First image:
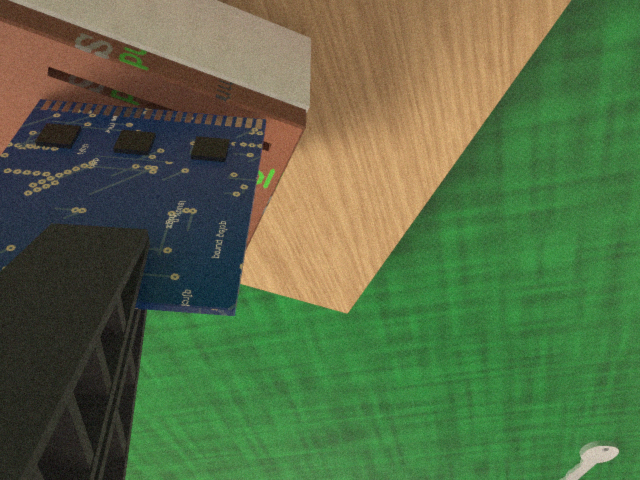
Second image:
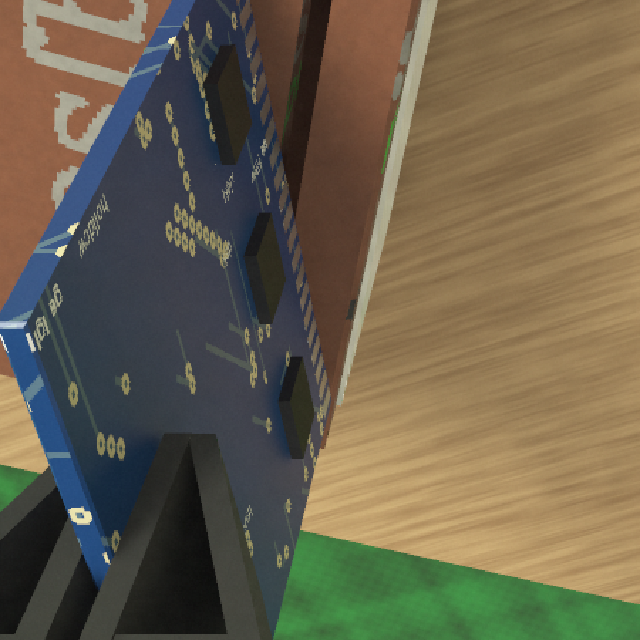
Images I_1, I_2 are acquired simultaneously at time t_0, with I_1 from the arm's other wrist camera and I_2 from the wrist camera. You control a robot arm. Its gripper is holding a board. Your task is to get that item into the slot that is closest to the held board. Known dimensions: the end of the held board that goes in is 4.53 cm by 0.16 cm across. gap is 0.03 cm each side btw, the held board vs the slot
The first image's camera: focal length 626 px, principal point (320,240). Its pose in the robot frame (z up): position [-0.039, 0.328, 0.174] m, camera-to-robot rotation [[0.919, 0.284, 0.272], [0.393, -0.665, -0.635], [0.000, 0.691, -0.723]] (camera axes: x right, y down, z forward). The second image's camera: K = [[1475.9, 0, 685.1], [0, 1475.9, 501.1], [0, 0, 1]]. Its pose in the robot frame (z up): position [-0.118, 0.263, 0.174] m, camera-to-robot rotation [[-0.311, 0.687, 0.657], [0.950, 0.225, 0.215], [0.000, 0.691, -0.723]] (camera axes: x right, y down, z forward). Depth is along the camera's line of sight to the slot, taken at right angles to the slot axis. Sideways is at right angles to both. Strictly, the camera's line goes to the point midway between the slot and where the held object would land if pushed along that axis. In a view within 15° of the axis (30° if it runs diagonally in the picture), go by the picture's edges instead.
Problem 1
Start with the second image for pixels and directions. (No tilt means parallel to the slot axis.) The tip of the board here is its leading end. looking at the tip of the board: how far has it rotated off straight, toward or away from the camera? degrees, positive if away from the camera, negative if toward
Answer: +2°

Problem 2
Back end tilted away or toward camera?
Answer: toward

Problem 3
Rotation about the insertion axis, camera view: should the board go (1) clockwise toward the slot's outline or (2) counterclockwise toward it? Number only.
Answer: 1

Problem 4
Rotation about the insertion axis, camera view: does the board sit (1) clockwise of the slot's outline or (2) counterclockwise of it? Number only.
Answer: 2

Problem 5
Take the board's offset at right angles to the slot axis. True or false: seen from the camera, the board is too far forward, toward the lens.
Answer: True

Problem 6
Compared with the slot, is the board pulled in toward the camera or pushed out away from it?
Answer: Pulled in

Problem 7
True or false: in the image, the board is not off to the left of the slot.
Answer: False

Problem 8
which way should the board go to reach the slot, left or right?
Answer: right

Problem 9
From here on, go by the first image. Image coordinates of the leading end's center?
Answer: (154,112)

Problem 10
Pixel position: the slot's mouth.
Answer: (164,111)

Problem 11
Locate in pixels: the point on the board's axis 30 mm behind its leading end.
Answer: (115,205)

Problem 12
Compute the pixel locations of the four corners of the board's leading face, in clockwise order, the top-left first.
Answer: (42,98), (264,118), (264,125), (44,105)

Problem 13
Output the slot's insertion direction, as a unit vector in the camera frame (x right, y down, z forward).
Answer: [0.00, -0.69, 0.72]

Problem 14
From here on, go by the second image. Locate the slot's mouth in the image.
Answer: (284,203)

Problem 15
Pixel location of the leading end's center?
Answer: (280,190)

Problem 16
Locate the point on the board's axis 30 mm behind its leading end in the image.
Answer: (204,409)

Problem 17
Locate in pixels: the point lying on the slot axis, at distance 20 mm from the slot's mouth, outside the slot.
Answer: (233,345)

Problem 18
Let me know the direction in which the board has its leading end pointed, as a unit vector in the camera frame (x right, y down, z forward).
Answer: [-0.03, -0.67, 0.74]

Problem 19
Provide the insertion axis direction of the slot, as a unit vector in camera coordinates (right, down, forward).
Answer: [0.00, -0.69, 0.72]

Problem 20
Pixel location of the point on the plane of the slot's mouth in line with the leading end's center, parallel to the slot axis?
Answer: (281,185)

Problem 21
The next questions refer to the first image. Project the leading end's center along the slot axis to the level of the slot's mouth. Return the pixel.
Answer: (155,110)
